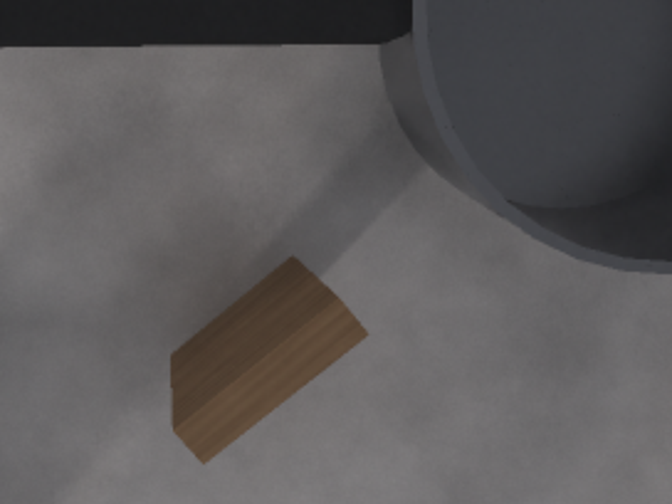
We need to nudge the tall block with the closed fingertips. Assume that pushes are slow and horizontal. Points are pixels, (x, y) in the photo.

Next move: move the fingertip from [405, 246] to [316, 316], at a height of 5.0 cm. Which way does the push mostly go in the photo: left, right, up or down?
left

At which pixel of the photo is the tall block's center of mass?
[253, 346]

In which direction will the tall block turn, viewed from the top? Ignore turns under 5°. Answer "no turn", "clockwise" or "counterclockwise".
no turn
